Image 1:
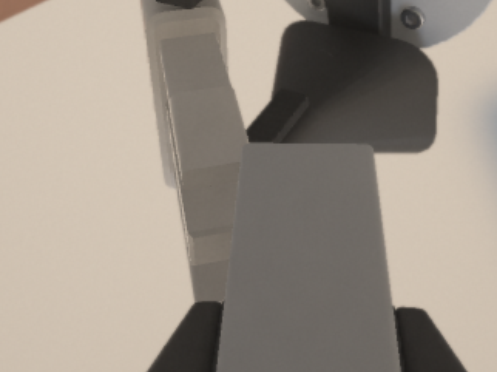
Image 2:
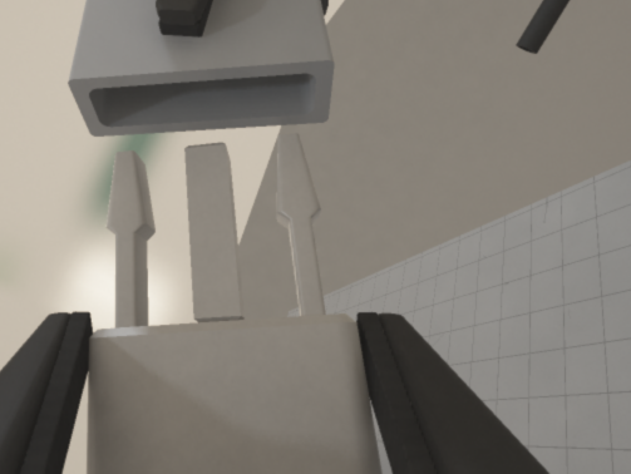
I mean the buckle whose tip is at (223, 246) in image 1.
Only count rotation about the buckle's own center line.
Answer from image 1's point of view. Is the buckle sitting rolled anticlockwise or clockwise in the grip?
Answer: clockwise
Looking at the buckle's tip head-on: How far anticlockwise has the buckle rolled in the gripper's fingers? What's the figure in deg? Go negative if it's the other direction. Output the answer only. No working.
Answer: -6
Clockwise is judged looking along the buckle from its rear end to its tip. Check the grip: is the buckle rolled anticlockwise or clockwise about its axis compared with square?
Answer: anticlockwise
